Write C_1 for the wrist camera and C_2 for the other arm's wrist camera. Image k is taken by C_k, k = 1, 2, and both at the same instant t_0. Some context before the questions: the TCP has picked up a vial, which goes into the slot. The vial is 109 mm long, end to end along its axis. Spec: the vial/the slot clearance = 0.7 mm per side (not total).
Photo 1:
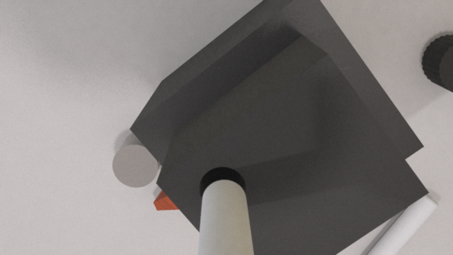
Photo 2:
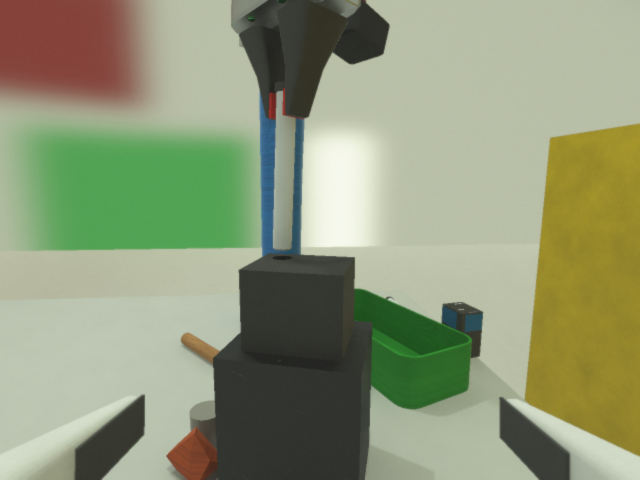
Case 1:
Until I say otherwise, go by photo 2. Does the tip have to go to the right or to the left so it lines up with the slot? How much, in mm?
0.2 mm right
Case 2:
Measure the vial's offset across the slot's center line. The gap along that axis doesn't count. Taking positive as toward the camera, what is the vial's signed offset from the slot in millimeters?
+0.8 mm
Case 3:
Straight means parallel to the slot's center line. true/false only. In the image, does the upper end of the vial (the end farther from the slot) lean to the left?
false
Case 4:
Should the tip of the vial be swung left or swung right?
It should be swung right.
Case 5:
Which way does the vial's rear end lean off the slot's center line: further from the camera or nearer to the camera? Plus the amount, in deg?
0°
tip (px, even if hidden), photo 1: (224, 199)
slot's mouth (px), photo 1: (222, 188)
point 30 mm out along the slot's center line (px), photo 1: (221, 235)
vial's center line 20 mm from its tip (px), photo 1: (225, 228)
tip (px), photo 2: (282, 249)
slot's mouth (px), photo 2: (282, 257)
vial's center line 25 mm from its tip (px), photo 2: (283, 212)
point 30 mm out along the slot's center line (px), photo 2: (282, 214)
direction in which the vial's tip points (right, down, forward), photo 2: [-0.04, 0.99, 0.15]
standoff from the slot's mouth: 6.4 mm
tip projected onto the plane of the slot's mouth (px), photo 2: (282, 258)
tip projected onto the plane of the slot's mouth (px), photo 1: (224, 190)
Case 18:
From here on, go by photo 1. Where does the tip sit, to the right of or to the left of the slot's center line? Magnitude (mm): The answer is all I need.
0.6 mm right
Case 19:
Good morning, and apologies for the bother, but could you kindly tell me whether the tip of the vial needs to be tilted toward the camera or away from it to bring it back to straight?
Toward
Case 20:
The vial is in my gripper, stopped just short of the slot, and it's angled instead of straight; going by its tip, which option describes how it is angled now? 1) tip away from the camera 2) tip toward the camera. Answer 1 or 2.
1
